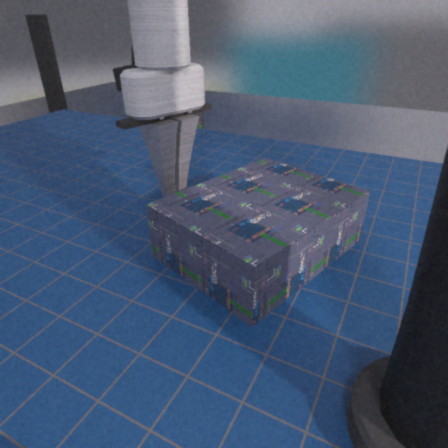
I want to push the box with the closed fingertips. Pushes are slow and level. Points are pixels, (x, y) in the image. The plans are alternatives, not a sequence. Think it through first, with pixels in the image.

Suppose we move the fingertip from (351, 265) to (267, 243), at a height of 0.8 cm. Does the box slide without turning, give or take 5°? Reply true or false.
Center of mass: (260, 224)
Looking along the push, its line passes 0.2 cm right of the center of mass.
That leaves almost no lever to turn it.
Answer: true

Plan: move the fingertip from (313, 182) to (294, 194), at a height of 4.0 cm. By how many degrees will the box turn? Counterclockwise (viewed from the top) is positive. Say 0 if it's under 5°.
Center of mass: (260, 224)
The line of the push goes through the center of mass.
That leaves almost no lever to turn it.
Answer: 0

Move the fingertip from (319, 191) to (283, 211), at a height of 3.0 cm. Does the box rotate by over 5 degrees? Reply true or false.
Center of mass: (260, 224)
The line of the push goes through the center of mass.
That leaves almost no lever to turn it.
Answer: false

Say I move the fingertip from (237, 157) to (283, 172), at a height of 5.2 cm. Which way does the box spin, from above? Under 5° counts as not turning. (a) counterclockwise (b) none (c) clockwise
Center of mass: (260, 224)
Looking along the push, its line passes 8.4 cm left of the center of mass.
Pushing on the left turns it clockwise.
Answer: c

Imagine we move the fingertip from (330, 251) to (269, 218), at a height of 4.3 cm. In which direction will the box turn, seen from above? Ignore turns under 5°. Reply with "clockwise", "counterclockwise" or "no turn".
Center of mass: (260, 224)
Looking along the push, its line passes 0.1 cm left of the center of mass.
That leaves almost no lever to turn it.
Answer: no turn

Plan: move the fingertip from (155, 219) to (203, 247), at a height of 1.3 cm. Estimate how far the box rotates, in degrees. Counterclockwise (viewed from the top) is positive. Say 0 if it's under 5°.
Center of mass: (260, 224)
Looking along the push, its line passes 5.4 cm right of the center of mass.
Pushing on the right turns it counterclockwise.
Answer: 16

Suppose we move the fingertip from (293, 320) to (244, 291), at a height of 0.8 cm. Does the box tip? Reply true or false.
Center of mass: (260, 224)
The push is 0.8 cm up, and the edge of the base is 7.6 cm past the center of mass.
Tipping takes table friction over about 9.5, and most tables have less.
Answer: false
